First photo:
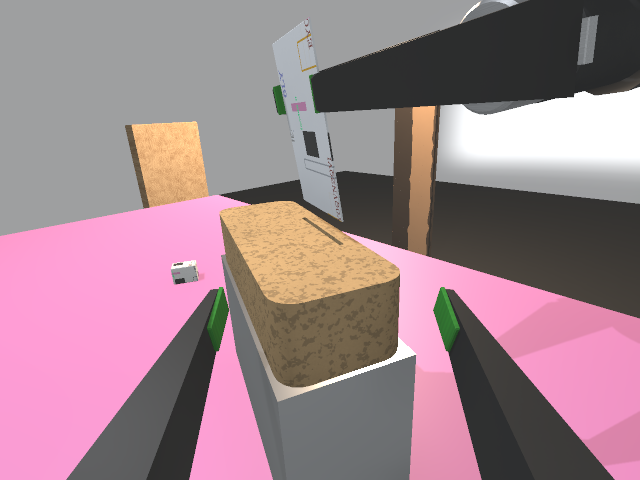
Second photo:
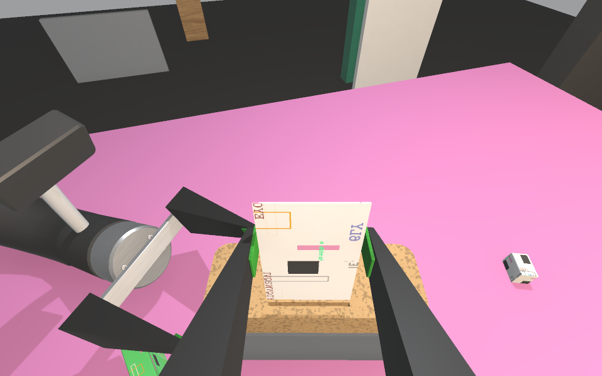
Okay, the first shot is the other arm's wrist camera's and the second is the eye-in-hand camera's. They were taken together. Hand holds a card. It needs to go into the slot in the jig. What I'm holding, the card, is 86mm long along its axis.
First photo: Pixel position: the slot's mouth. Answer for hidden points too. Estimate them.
[320, 229]
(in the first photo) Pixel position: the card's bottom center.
[321, 209]
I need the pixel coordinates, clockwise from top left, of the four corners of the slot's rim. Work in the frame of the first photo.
[301, 218], [305, 217], [344, 244], [339, 245]
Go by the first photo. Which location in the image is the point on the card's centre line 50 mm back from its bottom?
[303, 115]
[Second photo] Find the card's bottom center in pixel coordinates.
[308, 299]
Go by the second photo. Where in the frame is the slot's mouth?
[308, 304]
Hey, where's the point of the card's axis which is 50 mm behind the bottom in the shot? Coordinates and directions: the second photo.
[310, 251]
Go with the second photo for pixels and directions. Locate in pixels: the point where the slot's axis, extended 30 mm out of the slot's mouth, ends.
[310, 286]
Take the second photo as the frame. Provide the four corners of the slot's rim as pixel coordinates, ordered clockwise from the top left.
[268, 301], [349, 302], [349, 306], [267, 305]
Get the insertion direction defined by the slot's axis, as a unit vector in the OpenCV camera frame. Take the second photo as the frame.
[-0.01, 0.67, 0.75]
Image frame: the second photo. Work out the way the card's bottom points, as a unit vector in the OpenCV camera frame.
[0.00, 0.77, 0.64]
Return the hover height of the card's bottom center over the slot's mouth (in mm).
11.6 mm
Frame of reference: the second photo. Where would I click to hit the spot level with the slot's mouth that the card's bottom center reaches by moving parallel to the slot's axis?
[307, 305]
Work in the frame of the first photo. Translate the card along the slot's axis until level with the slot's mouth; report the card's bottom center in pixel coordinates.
[322, 229]
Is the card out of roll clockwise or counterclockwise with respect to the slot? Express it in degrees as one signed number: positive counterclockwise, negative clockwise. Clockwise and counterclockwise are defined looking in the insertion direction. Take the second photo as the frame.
0
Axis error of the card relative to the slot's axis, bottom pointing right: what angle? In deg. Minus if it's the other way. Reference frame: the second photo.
1
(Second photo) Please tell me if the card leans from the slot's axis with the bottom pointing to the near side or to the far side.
Near side
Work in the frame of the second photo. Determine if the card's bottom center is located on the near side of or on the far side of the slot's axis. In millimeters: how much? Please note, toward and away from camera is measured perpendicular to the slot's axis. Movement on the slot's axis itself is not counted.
Near side, 1.0 mm
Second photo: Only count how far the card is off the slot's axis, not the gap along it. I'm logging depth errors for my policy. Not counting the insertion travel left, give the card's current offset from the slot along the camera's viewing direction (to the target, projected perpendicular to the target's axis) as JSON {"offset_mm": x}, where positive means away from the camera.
{"offset_mm": -1.0}
